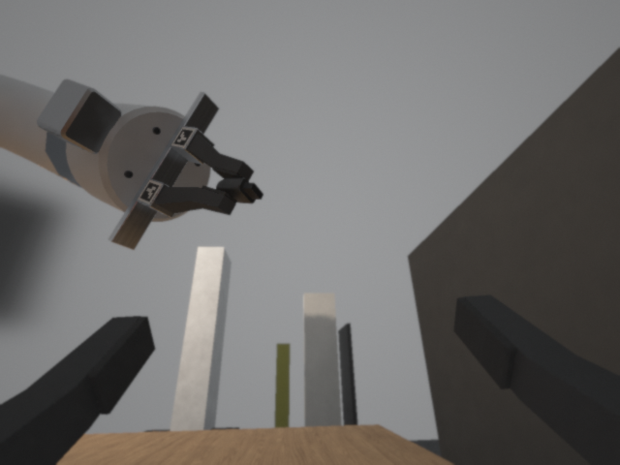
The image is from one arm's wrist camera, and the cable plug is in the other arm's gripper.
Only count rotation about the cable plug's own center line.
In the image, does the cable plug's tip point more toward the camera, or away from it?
toward
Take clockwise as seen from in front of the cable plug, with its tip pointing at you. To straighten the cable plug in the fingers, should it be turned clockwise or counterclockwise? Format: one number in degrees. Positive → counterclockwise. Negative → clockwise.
+8
